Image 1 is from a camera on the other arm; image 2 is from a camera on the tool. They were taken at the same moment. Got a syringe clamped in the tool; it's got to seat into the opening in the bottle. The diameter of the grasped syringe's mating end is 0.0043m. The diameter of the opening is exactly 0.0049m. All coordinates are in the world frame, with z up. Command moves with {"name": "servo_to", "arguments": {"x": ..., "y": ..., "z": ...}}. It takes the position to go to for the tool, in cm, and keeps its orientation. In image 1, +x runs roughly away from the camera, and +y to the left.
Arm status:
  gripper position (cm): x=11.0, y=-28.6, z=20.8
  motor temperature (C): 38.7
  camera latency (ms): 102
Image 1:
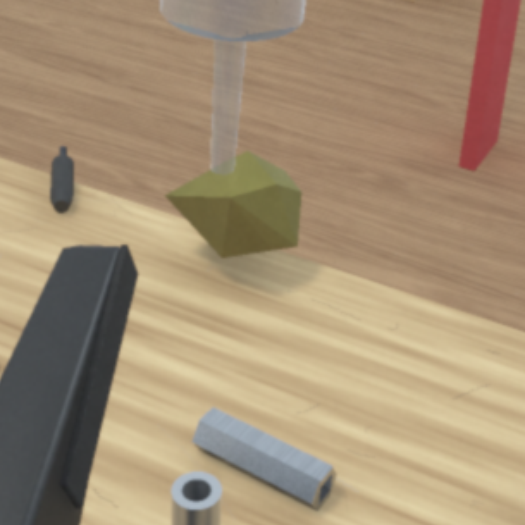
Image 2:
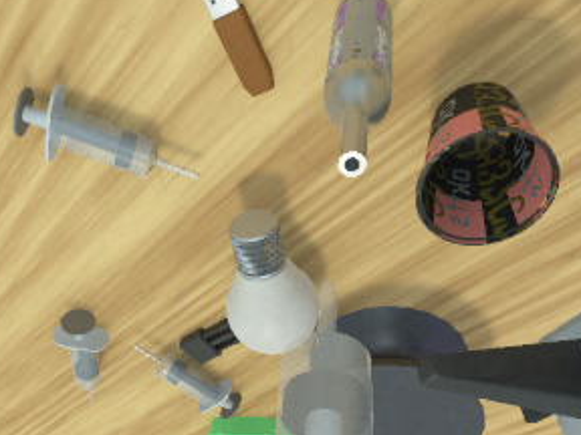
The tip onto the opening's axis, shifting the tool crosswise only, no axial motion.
{"name": "servo_to", "arguments": {"x": 10.5, "y": -28.4, "z": 20.8}}
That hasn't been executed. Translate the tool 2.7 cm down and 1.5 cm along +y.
{"name": "servo_to", "arguments": {"x": 11.0, "y": -27.1, "z": 18.1}}
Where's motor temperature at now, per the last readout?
38.7 C
